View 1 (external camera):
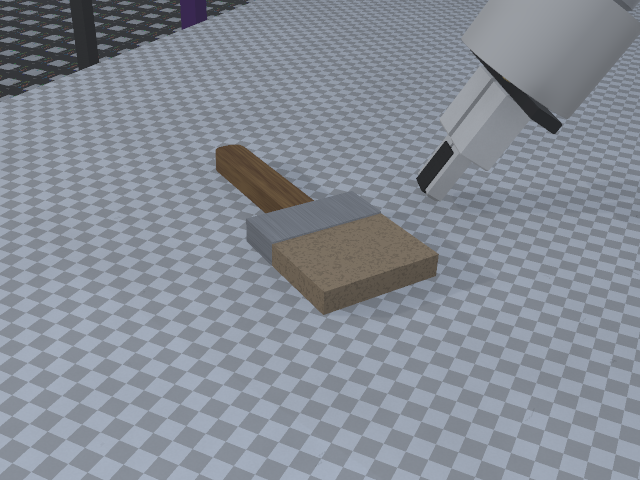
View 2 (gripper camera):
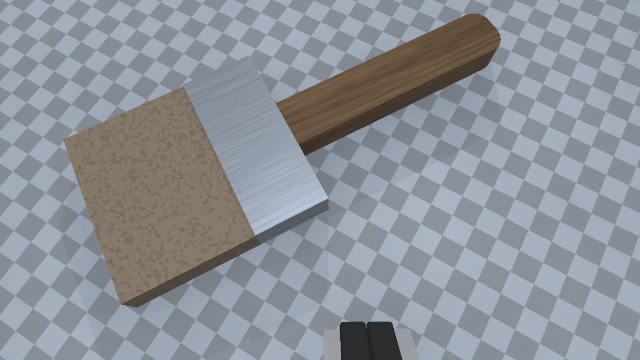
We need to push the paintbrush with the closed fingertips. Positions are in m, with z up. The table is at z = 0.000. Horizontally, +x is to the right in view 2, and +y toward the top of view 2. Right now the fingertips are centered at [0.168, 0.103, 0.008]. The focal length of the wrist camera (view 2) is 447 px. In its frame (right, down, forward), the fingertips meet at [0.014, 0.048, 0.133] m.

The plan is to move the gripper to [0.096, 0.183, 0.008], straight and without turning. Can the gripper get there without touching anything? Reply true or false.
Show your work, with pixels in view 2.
Path of the gripper's tip: [365, 339] to [161, 107]
Height above the table: 0.008 m to 0.008 m
After 0.037 m, a finger hits the paintbrush at [246, 239].
Answer: false
